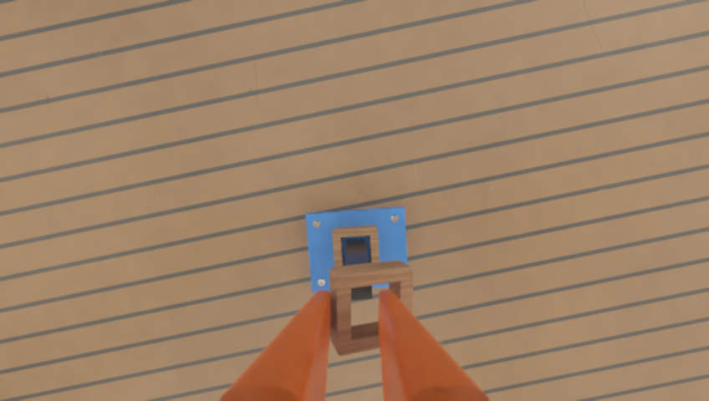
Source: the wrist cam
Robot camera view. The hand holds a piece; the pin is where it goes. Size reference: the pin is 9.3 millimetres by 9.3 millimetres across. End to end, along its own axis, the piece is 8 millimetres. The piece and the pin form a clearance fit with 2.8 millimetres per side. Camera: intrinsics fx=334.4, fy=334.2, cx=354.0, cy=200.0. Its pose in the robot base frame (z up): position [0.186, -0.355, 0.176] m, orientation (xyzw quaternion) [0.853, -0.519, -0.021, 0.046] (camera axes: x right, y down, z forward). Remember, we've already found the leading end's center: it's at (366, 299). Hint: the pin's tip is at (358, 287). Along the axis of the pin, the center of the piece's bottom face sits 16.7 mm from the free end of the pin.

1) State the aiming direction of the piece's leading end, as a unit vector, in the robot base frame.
[-0.13, 0.30, -0.95]
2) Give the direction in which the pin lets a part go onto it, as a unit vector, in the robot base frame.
[0.00, 0.00, -1.00]
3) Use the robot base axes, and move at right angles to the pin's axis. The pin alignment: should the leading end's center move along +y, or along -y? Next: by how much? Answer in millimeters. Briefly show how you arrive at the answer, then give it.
Move right ≈ -2.1 mm, along [0.54, -0.84, 0.00]
Move to the far side ≈ 2.1 mm, along [-0.84, -0.54, 0.00]
y: -2.1 × -0.84 + 2.1 × -0.54 = 0.6 mm
Final answer: +y, 0.6 mm
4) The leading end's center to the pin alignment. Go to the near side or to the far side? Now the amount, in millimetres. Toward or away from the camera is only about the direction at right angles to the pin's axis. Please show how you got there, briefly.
Leading end at (366, 299), pin at (358, 287)
Gap along the axis ≈ 16.7 mm
Pushed straight on, it lands at (364, 280)
Its miss has a component of 5.7 px to the near side
Scale that way ≈ 2.78 px/mm
Offset = 5.7 / 2.78 = 2.1 mm
Final answer: Far side, 2.1 mm
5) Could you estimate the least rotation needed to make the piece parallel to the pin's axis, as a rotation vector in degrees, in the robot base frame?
[-17, -8, 0]
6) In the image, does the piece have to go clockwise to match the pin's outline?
No.
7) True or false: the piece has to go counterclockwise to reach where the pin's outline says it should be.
True.
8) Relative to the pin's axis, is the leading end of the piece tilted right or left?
Left
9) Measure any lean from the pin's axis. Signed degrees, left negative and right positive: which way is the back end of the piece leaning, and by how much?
+19°
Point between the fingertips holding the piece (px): (354, 308)
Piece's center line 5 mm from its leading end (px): (372, 306)
